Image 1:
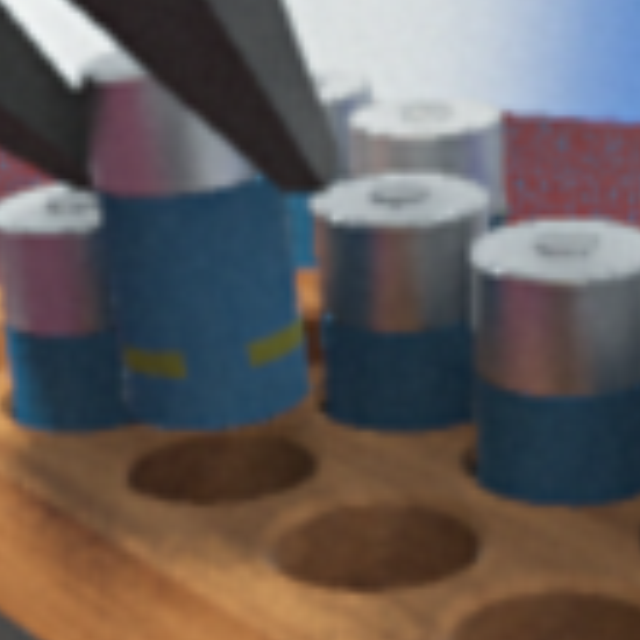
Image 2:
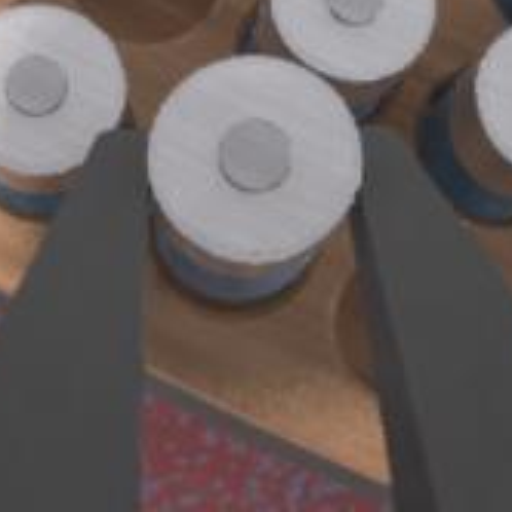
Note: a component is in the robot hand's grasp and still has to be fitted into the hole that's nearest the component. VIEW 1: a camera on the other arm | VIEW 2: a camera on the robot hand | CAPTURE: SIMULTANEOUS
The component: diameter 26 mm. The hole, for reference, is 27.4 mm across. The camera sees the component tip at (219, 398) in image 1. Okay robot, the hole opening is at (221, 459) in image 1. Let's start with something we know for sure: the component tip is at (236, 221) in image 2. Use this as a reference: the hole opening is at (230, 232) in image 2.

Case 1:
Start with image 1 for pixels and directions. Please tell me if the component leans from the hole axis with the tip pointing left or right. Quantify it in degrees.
right, 3 degrees

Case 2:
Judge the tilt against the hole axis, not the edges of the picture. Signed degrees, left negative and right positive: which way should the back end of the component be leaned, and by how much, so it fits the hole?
+3°
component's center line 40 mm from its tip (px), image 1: (181, 124)
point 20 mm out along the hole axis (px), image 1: (210, 328)
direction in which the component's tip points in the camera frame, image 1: [0.15, 0.92, 0.37]
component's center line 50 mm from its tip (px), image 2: (255, 156)
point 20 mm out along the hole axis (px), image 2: (243, 213)
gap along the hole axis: 9 mm
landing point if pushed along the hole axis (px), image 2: (231, 229)
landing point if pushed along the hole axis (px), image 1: (224, 458)
